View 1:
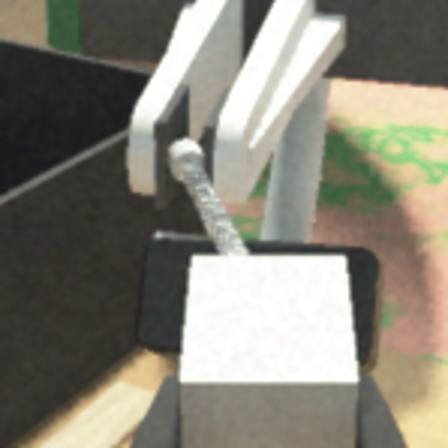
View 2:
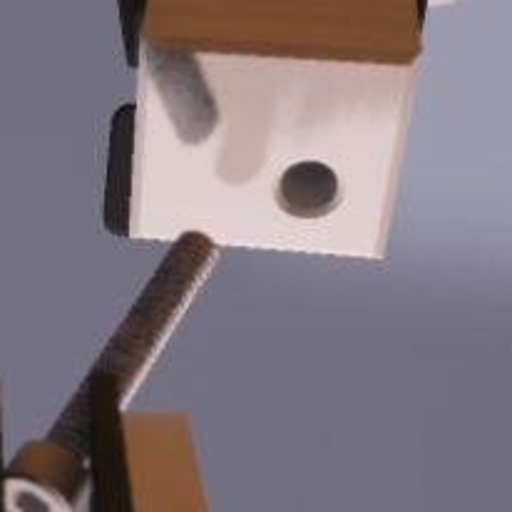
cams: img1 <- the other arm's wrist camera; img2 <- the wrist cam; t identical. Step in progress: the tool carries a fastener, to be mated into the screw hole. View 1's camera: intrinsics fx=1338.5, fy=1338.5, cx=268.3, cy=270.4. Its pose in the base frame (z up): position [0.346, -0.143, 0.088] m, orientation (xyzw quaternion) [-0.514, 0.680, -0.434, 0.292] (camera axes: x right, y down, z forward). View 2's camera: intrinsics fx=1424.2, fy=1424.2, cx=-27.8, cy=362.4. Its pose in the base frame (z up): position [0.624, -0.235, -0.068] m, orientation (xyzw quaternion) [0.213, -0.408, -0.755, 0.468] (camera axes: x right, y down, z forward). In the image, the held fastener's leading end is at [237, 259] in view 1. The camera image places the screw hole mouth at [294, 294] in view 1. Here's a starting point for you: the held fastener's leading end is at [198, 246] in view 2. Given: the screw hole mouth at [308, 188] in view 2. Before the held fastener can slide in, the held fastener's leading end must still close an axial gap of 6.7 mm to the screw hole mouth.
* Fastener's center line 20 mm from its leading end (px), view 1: [200, 188]
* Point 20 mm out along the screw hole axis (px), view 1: [292, 233]
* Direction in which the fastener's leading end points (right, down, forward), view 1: [0.33, 0.60, -0.73]
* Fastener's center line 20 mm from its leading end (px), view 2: [95, 407]
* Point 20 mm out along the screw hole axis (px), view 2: [308, 324]
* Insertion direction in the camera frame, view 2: [0.18, -0.61, 0.77]
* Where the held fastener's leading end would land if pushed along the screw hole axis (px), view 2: [203, 205]
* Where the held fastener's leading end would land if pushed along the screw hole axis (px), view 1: [236, 280]
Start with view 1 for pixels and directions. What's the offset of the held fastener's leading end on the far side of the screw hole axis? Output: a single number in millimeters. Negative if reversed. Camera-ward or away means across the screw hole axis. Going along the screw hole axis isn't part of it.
-2.5
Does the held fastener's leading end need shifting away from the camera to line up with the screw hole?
Yes
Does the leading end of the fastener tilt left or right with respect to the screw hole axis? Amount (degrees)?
19.2° right
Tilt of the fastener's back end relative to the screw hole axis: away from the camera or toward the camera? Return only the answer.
Toward
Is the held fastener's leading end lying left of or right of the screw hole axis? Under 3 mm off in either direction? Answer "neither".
Left
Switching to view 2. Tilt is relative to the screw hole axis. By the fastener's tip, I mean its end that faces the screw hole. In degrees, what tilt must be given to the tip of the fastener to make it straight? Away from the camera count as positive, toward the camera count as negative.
+9.0°
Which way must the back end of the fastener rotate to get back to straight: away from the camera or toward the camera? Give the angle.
Toward the camera, 9.0°
